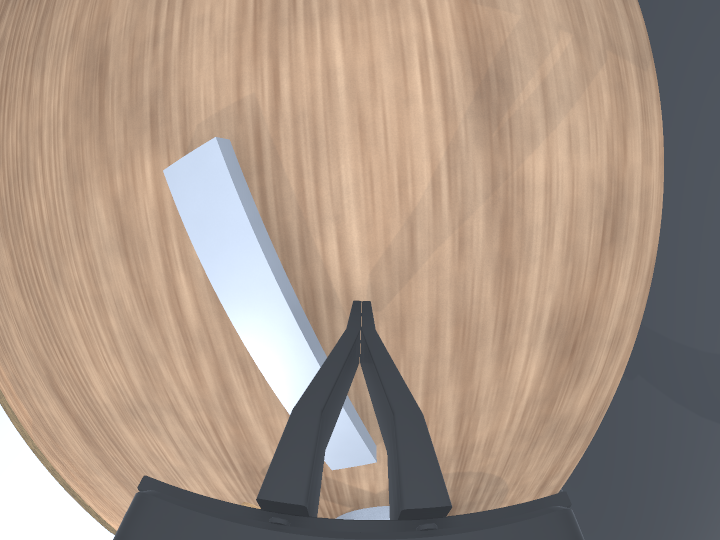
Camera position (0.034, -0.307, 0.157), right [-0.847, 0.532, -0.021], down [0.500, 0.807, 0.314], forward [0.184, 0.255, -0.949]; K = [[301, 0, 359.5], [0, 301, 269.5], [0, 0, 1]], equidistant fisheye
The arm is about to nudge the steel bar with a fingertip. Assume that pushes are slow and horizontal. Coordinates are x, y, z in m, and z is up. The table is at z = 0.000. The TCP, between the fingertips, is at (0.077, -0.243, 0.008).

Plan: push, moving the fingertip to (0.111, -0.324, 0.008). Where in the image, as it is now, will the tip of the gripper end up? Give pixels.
(228, 229)

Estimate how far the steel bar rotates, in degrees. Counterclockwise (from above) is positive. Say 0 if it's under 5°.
11

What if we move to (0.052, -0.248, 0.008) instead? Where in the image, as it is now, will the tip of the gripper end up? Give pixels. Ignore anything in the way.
(395, 288)

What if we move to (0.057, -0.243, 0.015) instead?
(393, 305)
